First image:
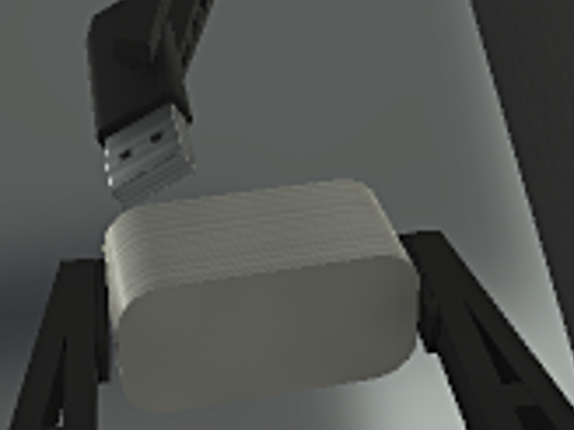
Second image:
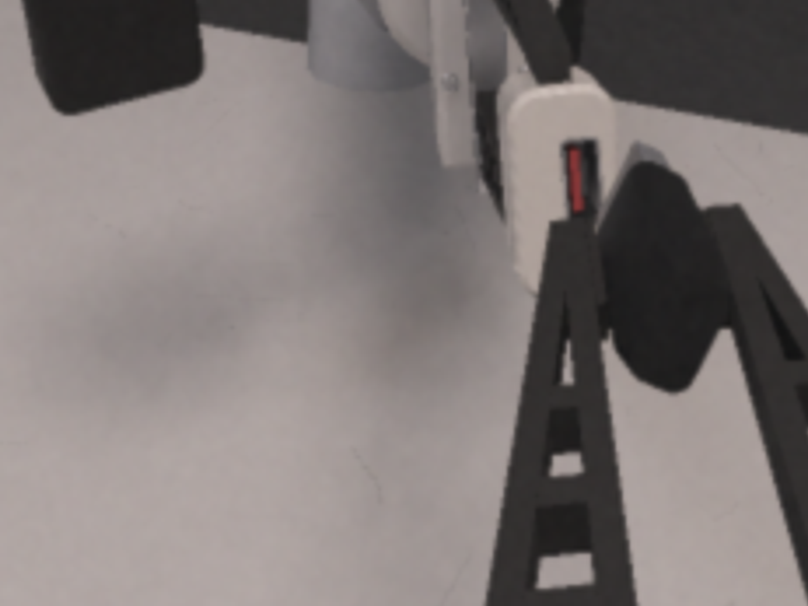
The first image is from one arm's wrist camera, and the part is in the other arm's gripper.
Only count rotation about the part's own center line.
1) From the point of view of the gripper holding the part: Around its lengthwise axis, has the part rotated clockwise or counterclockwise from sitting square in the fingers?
clockwise
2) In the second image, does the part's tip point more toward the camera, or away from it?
away
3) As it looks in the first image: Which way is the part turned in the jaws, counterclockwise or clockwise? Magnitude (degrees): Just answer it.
30° counterclockwise
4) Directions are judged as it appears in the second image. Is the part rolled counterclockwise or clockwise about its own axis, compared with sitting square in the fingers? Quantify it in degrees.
30° clockwise
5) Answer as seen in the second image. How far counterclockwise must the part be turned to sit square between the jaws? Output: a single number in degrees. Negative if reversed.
30
